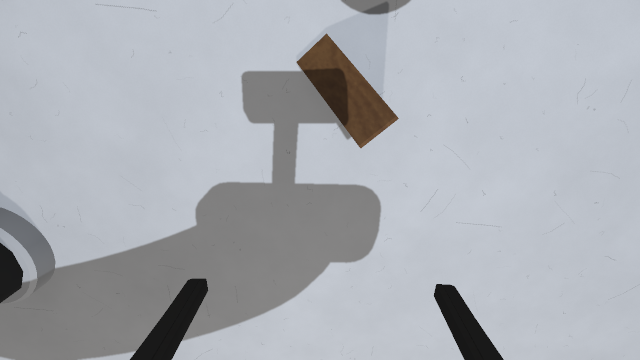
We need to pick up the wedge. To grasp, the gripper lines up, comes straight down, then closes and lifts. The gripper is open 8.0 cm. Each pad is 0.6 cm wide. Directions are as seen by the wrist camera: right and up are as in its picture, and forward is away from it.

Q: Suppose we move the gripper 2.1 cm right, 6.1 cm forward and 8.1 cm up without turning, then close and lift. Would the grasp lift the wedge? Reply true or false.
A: false
